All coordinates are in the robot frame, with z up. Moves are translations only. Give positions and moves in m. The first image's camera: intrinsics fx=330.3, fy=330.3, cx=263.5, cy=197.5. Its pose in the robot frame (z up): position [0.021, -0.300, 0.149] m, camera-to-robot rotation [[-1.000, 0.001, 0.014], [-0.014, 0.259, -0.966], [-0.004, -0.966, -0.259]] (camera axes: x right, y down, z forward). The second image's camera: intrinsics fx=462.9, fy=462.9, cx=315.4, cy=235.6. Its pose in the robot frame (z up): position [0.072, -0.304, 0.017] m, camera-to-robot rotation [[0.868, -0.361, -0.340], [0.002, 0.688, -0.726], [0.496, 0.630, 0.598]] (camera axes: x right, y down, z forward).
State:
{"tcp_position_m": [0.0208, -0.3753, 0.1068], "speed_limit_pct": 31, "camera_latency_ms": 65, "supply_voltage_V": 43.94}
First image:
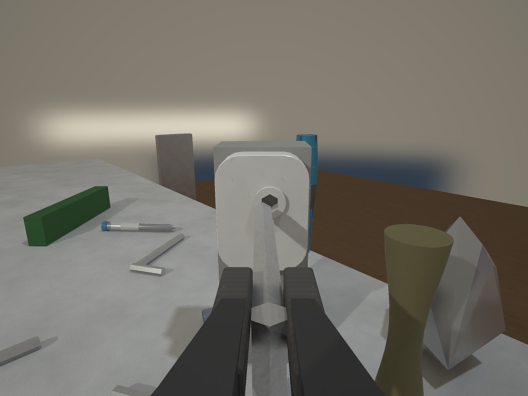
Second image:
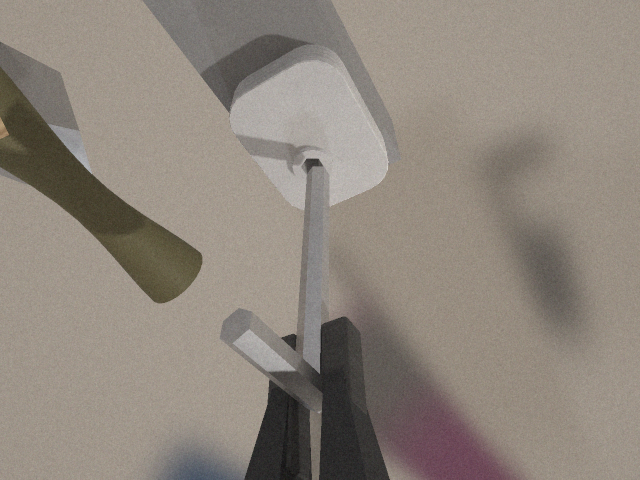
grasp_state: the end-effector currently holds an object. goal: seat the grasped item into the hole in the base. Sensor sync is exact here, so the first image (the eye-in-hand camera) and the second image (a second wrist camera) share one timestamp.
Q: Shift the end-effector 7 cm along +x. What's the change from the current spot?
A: [0.0700, 0.0000, 0.0000]

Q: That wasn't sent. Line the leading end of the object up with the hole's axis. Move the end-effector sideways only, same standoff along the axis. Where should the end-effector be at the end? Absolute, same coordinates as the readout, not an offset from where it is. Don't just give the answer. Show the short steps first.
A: Now at [0.0208, -0.3753, 0.1068]
Move by [-0.0032, 0.0000, 0.0013]
x: 0.0208 - 0.0032 = 0.0176
y: -0.3753 + 0.0000 = -0.3753
z: 0.1068 + 0.0013 = 0.1081
=> [0.0176, -0.3753, 0.1081]
